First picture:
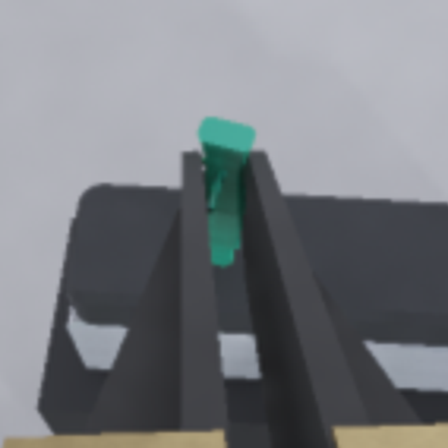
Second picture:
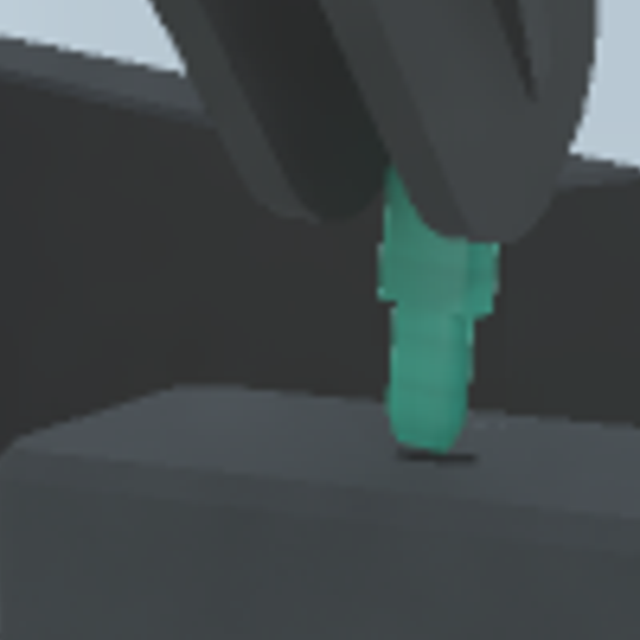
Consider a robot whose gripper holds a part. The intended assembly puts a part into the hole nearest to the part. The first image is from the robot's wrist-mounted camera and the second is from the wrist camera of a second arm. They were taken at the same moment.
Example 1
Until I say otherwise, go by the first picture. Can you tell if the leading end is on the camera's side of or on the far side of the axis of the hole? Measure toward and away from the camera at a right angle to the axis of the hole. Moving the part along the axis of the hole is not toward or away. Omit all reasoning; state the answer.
camera's side
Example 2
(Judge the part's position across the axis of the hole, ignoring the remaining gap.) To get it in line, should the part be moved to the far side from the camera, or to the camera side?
To the far side from the camera, 2 mm.
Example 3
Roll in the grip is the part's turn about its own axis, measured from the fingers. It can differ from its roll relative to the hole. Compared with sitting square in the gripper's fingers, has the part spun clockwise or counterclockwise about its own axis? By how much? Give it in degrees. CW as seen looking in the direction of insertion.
Unclear from this view: probably between 35 degrees clockwise and 8 degrees clockwise. A closer look or another angle would help.
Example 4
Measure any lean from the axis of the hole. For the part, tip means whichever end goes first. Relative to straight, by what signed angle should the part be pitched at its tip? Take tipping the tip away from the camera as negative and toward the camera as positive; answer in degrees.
-3°
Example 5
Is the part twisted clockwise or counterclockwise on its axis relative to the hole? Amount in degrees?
Can't tell exactly from this view: somewhere between 29 degrees clockwise and 2 degrees clockwise. I'd look again from closer, or from another side.
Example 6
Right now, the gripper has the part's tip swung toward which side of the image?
Left
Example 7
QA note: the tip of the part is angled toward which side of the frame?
Left
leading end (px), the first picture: (218, 261)
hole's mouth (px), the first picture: (218, 254)
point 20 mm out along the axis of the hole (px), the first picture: (212, 207)
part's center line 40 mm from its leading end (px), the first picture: (226, 143)
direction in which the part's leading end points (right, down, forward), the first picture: [-0.07, 0.59, 0.81]
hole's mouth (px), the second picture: (437, 457)
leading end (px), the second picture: (423, 444)
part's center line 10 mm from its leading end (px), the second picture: (436, 284)
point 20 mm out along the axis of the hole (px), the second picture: (430, 138)
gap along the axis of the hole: 1 mm
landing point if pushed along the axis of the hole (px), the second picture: (424, 463)
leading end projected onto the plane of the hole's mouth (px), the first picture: (218, 263)
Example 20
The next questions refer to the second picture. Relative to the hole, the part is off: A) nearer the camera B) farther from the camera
A
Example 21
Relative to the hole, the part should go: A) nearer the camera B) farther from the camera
B
